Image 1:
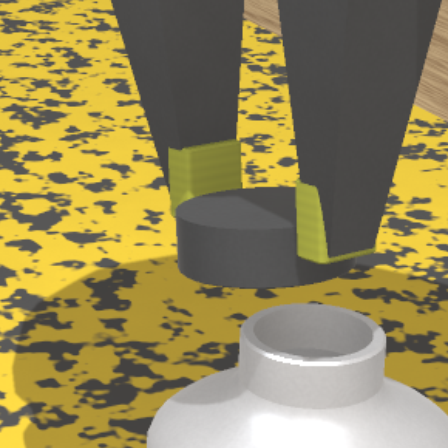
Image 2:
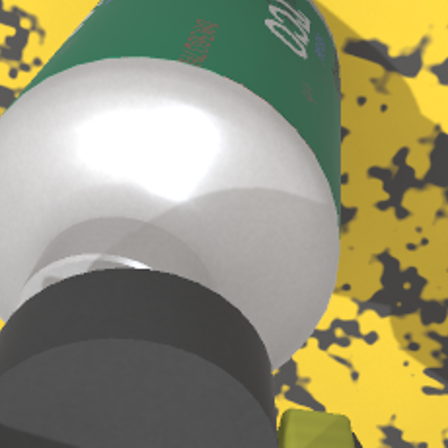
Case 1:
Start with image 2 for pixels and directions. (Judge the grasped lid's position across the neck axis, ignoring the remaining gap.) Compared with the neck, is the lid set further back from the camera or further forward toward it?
Further forward

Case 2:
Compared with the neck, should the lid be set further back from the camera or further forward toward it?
Further back

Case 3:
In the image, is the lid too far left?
No

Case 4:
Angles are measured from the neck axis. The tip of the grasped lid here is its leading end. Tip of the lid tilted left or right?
Left

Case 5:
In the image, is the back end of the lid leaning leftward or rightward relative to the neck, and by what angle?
Rightward, 8°

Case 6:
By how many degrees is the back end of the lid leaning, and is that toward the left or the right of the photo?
8°, toward the right.
